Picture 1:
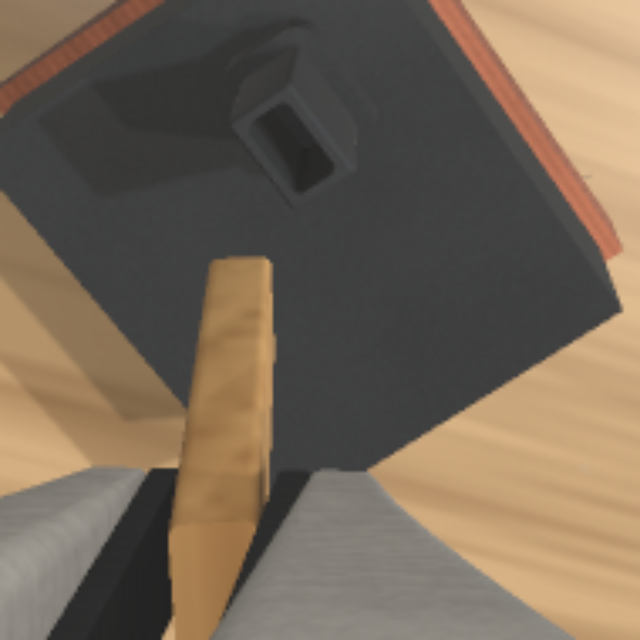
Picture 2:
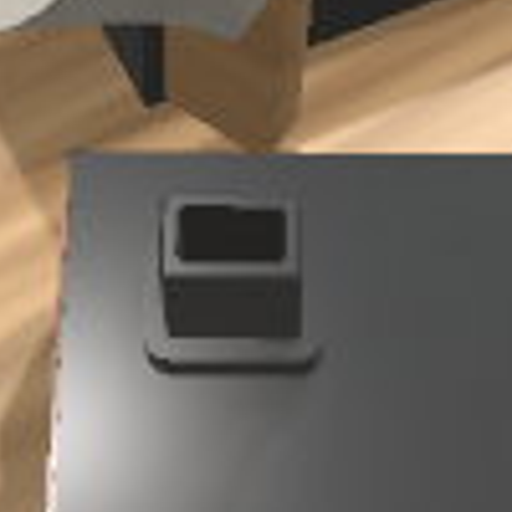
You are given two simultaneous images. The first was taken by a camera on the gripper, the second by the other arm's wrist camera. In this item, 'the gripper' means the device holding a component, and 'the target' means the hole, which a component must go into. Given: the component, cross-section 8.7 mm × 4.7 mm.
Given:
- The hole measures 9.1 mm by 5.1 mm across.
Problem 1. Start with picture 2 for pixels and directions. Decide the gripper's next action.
Swing the component's rear end 3 degrees left and 3 degrees to the near side, pivoting on its leading end. Roll it 34 degrees counterclockwise, as seen from its rear end. Move the component 0.6 mm left and 2.7 mm to the far side. Then push it straight in.

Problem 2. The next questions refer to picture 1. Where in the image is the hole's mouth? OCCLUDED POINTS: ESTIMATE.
(291, 148)

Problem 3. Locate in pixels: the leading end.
(242, 309)

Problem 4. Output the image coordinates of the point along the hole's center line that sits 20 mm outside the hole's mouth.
(275, 227)

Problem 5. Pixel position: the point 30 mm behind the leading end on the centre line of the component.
(220, 551)

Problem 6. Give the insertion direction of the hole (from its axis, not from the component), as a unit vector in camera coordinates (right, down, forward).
[-0.07, -0.28, 0.96]

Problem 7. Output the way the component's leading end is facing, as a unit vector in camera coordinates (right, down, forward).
[-0.13, -0.29, 0.95]

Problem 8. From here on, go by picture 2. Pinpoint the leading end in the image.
(232, 105)

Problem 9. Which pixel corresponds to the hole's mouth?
(231, 234)

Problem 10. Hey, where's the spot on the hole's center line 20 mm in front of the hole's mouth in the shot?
(226, 135)

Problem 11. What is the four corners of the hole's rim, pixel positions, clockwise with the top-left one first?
(176, 205), (287, 206), (286, 264), (174, 263)

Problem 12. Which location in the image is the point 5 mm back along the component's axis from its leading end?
(234, 71)

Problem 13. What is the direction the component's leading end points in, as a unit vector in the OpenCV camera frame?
[-0.04, 0.46, 0.89]

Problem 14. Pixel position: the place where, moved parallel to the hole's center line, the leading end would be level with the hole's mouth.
(239, 265)

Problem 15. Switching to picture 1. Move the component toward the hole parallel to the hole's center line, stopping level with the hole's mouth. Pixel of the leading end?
(274, 168)

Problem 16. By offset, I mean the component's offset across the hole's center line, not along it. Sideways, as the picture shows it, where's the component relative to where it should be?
Too far left

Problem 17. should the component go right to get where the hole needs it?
yes
